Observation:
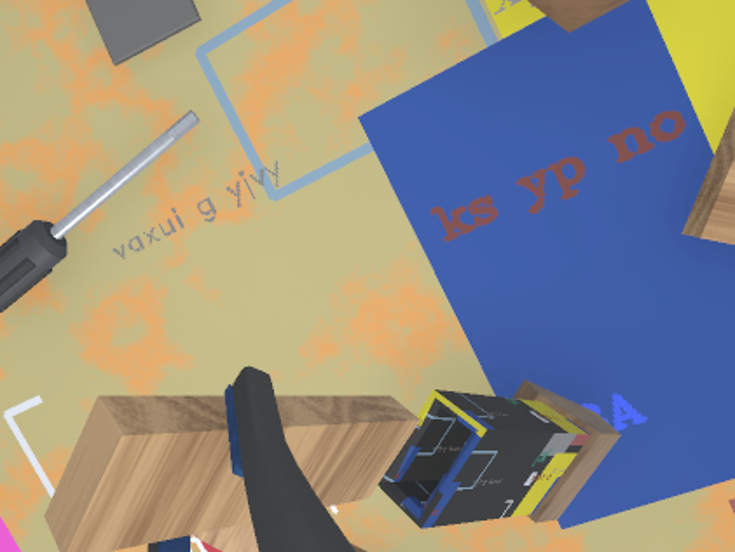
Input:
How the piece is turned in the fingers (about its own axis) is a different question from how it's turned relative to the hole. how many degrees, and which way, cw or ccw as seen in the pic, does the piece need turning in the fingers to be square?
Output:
5° cw

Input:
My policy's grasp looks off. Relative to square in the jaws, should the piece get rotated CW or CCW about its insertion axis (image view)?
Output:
CW

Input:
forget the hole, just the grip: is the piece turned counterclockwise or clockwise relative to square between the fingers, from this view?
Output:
counterclockwise

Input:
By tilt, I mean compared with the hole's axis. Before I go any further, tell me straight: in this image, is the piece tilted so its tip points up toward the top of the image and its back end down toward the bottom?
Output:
Yes

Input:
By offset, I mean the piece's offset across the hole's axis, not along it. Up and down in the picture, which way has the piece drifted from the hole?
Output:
Up

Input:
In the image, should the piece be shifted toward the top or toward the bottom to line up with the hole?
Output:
Toward the bottom

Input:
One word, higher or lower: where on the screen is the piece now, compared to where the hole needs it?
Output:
higher

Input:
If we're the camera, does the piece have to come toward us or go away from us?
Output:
toward us

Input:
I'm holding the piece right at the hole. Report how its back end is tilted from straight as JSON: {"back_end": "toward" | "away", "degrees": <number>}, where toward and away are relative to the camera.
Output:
{"back_end": "toward", "degrees": 4}

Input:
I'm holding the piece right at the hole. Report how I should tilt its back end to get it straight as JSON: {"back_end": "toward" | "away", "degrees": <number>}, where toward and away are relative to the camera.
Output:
{"back_end": "away", "degrees": 4}
